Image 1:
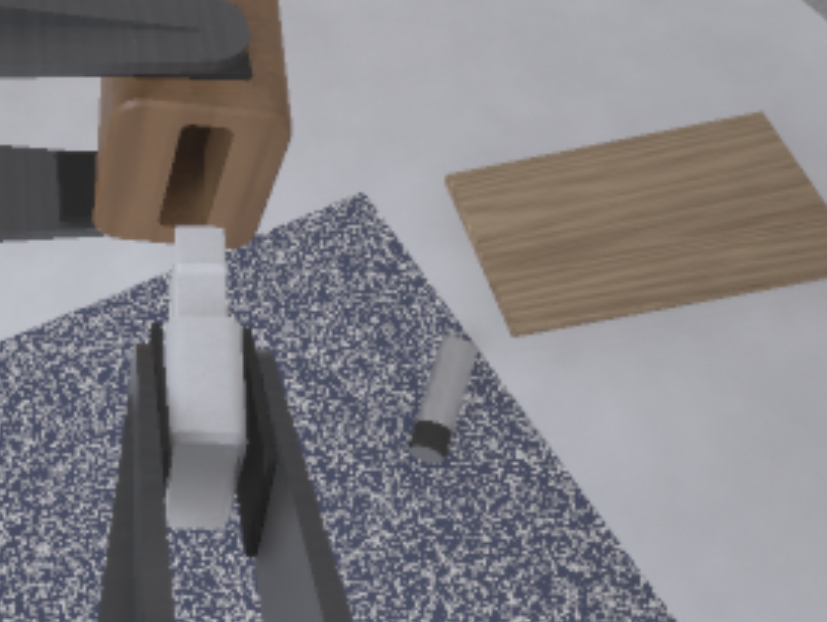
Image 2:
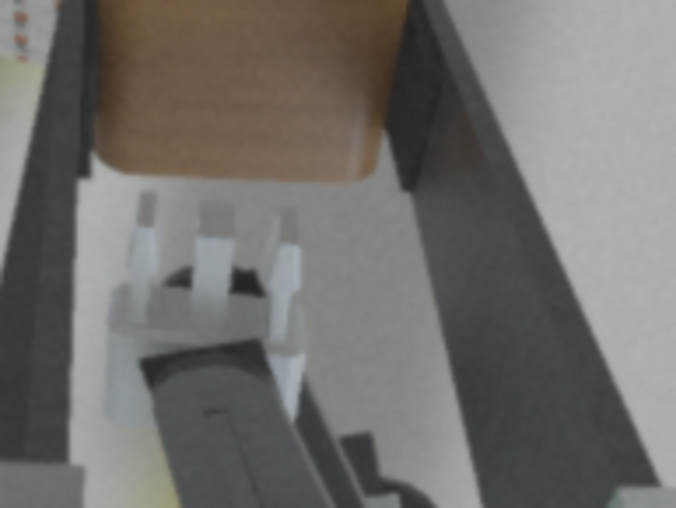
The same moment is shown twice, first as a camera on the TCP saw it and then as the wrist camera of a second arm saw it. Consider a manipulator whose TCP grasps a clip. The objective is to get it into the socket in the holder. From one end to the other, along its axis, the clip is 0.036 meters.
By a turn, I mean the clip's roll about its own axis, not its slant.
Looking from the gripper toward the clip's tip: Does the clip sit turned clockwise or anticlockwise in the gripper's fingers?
anticlockwise
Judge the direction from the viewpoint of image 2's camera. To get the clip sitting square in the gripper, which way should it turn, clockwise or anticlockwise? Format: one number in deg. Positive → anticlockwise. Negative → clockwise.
3
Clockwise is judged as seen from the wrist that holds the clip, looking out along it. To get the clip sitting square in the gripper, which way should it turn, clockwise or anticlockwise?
clockwise
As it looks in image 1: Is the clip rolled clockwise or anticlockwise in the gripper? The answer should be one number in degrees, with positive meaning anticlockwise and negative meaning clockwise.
3
